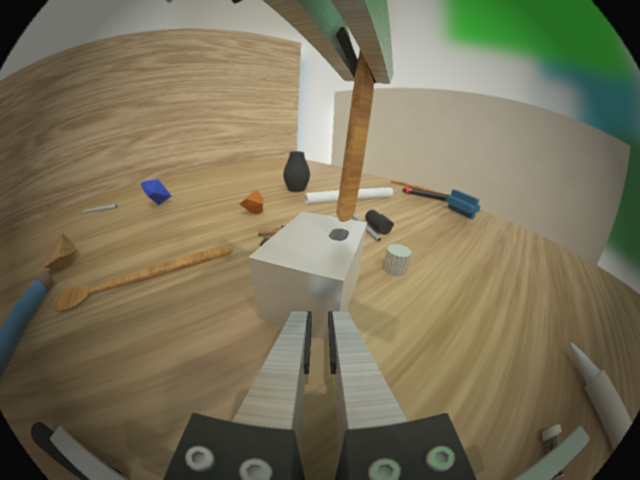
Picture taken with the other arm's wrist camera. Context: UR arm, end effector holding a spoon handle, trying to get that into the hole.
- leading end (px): [344, 219]
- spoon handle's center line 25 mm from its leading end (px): [352, 169]
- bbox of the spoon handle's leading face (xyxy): [338, 218, 349, 222]
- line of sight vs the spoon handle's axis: 68°
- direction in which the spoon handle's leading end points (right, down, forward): [-0.11, 0.87, 0.47]
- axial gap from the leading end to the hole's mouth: 8 mm
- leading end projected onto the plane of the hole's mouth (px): [342, 234]
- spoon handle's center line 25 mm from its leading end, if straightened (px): [348, 169]

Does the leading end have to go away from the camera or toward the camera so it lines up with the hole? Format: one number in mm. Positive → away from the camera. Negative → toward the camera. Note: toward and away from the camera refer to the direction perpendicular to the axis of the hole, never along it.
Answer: 0

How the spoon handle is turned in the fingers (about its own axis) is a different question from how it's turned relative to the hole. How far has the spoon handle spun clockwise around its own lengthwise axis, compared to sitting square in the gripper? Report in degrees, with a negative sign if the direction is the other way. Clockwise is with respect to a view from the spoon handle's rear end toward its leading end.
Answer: 17

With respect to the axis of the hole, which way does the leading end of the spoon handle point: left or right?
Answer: left

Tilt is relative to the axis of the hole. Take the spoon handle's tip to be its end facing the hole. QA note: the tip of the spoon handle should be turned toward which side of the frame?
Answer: Right

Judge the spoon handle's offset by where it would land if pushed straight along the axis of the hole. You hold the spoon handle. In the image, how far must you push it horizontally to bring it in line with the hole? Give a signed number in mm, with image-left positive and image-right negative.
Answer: +2 mm

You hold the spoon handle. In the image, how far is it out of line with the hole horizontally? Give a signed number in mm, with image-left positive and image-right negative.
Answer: -2 mm

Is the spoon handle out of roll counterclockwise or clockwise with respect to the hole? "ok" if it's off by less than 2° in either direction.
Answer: clockwise

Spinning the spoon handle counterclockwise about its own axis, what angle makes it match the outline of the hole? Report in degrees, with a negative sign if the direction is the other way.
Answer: 30
